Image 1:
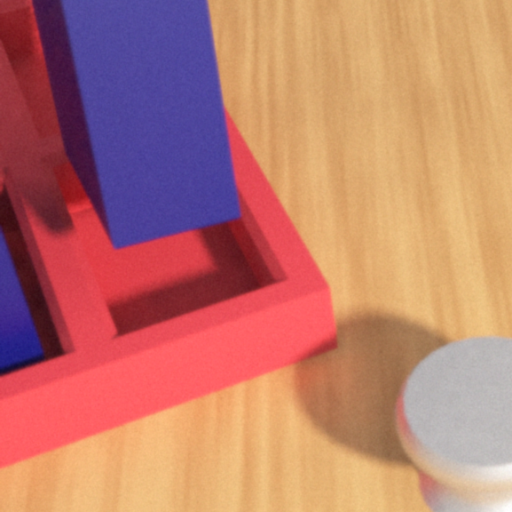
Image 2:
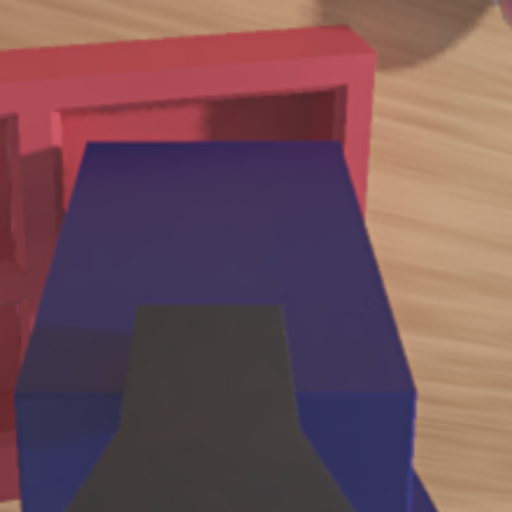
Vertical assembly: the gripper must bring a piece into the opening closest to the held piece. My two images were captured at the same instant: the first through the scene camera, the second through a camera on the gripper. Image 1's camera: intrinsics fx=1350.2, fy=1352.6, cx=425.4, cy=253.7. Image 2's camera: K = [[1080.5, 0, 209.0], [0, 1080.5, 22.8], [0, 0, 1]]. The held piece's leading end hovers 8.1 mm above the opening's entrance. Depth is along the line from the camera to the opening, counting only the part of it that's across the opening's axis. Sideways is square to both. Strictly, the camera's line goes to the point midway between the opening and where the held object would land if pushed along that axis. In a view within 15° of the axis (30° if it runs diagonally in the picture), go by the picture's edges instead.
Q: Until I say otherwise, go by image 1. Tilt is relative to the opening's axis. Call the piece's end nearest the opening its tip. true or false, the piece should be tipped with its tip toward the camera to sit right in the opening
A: false

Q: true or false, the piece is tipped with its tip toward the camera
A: true

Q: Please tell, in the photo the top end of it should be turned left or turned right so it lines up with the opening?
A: left

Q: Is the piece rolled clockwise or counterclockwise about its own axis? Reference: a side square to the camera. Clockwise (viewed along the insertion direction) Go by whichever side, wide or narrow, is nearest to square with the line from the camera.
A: Counterclockwise

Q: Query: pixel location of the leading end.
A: (148, 184)

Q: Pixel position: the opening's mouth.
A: (156, 215)

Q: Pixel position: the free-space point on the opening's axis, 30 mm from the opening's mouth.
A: (127, 94)

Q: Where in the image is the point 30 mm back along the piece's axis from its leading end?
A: (120, 40)

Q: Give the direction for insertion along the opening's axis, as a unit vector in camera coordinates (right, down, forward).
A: [0.04, 0.73, 0.68]

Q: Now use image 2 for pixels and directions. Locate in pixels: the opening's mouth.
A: (203, 176)

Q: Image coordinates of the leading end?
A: (213, 197)

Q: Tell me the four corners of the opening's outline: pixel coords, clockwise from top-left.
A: (61, 118), (338, 93), (331, 229), (67, 260)

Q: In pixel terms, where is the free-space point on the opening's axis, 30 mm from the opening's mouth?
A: (242, 256)

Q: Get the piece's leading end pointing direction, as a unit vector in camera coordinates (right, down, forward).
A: [0.00, -0.27, 0.96]

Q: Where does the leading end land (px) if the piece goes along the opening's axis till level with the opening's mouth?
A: (203, 177)

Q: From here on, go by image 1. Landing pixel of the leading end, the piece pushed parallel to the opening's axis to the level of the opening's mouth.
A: (155, 215)
